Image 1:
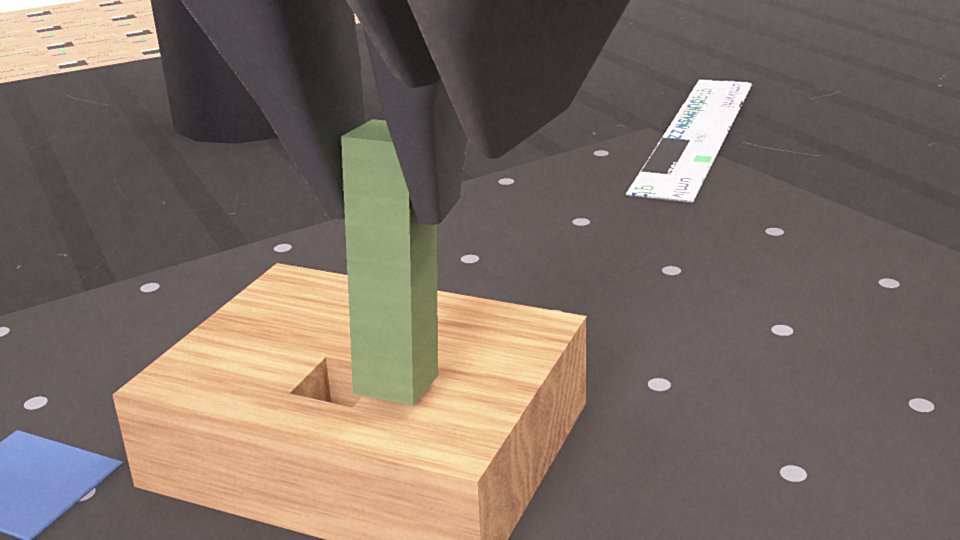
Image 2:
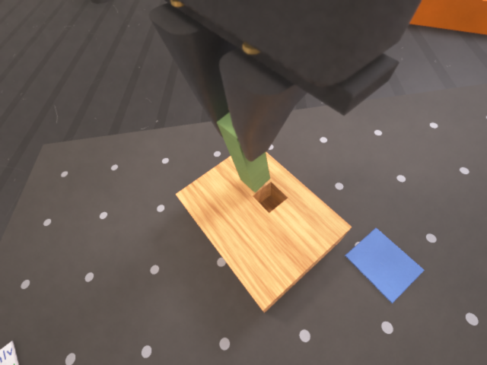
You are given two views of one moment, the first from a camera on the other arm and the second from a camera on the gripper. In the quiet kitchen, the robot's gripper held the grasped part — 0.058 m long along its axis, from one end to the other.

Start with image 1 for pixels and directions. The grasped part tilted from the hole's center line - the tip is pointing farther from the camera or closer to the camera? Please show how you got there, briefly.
If it were straight, the grasped part would be seen about 57° from end-on
It's seen about 61° from end-on
Its tail end leans 61 - 57 = 4° farther from the camera, so its tip points closer to the camera
So: closer
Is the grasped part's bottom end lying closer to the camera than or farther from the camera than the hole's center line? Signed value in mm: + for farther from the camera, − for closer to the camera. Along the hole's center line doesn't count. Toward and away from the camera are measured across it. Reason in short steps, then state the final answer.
Image 1: tip at (396, 384), hole at (338, 381)
Image 2: tip at (255, 179), hole at (270, 196)
Let g be the gap along the axis, d the offset away from image 1's camera, and s the offset to the right in image 1
s ≈ 12.7 mm
In image 1 it looks -2.5 mm out along the axis: 0.84 g + 0.54 d - 0.02 s = -2.5
In image 2 it looks 11.8 mm out along the axis: 0.46 g - 0.85 d + 0.26 s = 11.8
Solving: g = 2.8 mm, d = -8.5 mm
So: -8.5
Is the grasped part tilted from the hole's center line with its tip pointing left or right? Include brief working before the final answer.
Tip at (396, 384)
50 mm back along its center line: (390, 168)
If it were straight, that would be at (377, 175)
The difference has a component of 14.8 px right
At about 4.97 px/mm, that's 14.8 / 4.97 = 3.0 mm
Its tail end leans asin(3.0 / 50) = 3° that way, so its tip points left
So: left
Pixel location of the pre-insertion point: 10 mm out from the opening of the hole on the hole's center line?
(334, 343)
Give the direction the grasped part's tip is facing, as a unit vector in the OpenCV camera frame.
[-0.01, 0.92, 0.38]
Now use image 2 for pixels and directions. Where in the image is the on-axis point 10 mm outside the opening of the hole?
(270, 189)
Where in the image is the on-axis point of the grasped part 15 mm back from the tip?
(251, 167)
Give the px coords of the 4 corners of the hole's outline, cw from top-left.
(252, 195), (271, 181), (288, 197), (269, 213)
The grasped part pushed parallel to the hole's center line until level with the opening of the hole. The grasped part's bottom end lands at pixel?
(255, 181)
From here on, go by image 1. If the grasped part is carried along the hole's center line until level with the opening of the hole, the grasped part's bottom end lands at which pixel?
(397, 395)
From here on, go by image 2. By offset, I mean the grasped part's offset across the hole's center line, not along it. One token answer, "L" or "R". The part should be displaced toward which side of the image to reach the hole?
R
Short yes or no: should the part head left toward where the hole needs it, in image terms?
No
